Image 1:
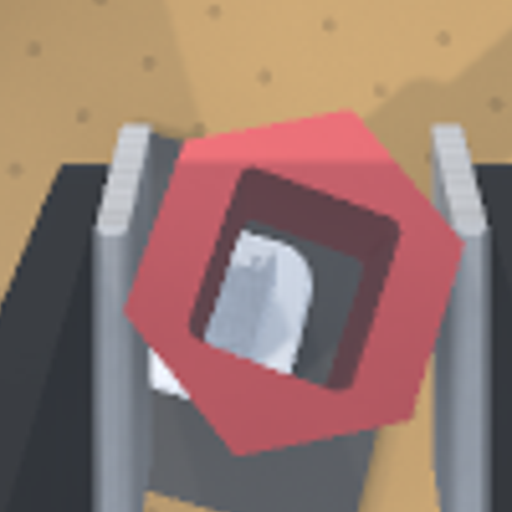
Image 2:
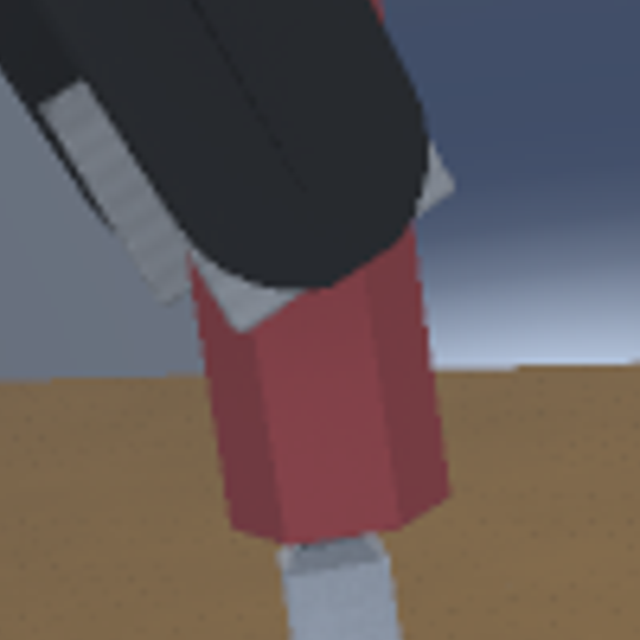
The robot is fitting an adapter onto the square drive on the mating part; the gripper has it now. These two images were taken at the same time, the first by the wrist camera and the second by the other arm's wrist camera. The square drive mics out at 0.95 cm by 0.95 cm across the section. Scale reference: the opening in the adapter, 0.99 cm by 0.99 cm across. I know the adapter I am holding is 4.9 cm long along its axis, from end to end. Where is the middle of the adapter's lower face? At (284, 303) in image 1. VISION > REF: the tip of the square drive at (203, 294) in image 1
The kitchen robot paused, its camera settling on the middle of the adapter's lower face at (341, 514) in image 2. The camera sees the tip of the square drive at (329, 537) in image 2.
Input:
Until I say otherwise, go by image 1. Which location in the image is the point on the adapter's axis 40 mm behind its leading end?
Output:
(292, 283)

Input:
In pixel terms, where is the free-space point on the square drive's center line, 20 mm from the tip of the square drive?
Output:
(195, 284)

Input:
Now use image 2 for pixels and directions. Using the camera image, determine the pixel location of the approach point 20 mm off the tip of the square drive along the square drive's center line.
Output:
(297, 322)

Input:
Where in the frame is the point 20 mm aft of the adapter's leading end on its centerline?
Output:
(308, 295)

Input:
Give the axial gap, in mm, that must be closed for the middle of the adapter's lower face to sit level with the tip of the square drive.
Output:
3 mm

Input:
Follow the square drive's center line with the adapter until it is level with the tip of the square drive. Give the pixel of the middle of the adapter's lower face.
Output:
(347, 551)

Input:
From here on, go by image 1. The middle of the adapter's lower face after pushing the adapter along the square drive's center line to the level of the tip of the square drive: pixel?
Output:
(284, 304)

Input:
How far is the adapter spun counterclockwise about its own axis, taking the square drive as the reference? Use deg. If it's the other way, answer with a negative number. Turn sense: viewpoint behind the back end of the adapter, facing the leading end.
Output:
-4

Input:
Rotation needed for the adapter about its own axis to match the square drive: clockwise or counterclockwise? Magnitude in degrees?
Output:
Counterclockwise, 4°

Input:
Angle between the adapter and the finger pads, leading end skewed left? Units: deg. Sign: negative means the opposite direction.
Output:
1

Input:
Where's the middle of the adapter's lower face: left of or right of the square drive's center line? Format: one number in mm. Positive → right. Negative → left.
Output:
6

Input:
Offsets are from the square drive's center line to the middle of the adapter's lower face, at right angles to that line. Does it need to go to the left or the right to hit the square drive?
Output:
left

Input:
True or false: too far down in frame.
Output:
True

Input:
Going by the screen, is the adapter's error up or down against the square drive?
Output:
The error is down on the screen.
